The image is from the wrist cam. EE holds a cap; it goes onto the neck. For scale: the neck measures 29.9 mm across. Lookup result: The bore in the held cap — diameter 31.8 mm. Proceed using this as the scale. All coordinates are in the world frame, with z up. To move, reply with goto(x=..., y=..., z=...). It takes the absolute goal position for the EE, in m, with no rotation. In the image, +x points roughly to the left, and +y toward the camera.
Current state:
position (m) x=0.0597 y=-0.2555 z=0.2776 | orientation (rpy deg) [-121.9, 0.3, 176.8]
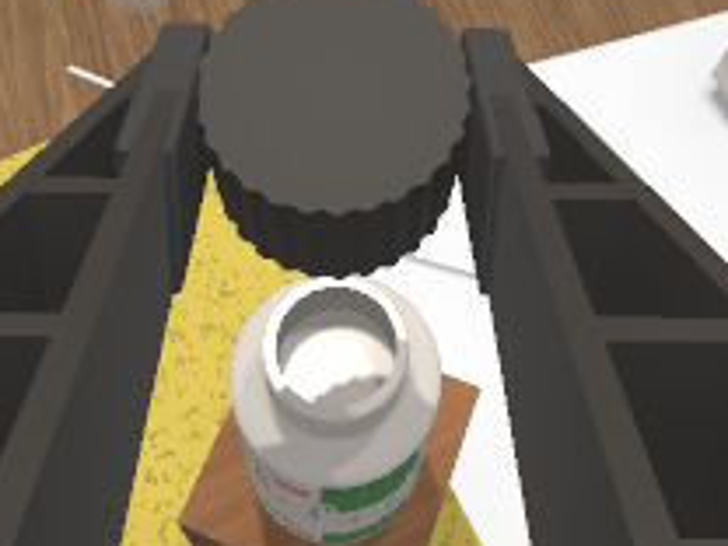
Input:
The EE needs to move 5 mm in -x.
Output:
goto(x=0.0547, y=-0.2555, z=0.2776)

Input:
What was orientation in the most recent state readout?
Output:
[-121.9, 0.3, 176.8]

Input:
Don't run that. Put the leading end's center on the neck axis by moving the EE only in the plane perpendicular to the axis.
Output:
goto(x=0.0597, y=-0.2488, z=0.2776)
